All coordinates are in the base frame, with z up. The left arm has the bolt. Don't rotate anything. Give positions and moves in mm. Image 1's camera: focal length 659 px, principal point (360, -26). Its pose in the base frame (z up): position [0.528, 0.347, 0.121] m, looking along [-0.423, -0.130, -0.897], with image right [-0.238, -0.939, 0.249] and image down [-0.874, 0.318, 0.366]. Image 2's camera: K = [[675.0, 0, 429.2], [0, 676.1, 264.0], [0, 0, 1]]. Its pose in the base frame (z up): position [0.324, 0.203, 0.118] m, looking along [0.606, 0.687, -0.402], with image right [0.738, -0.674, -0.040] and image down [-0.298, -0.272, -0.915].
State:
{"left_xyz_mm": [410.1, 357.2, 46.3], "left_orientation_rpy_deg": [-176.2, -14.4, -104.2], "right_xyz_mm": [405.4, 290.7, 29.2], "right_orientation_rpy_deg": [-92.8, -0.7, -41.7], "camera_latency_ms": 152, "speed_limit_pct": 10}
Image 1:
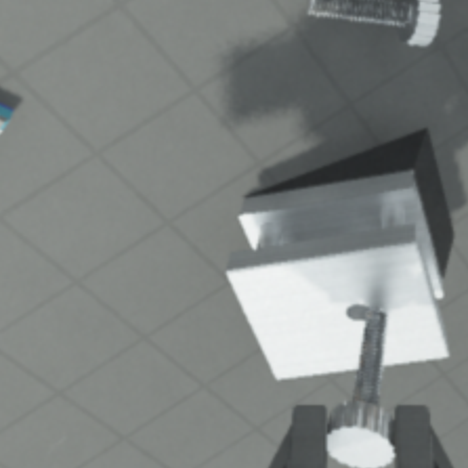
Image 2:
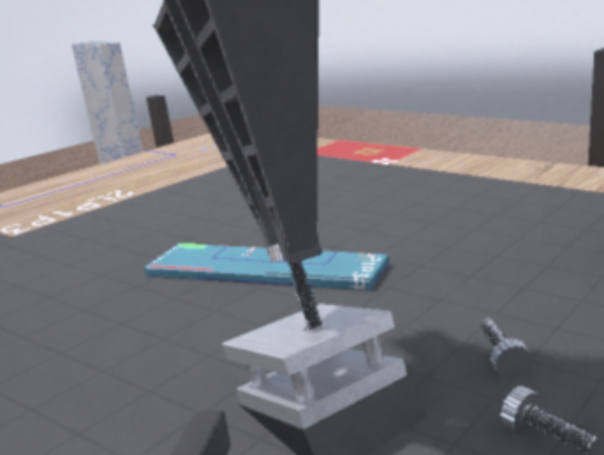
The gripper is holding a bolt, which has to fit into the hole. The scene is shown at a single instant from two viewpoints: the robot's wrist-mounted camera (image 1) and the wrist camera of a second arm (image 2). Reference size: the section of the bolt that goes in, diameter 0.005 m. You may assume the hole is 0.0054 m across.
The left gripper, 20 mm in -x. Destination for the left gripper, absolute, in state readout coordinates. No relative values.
[390.1, 357.2, 46.3]
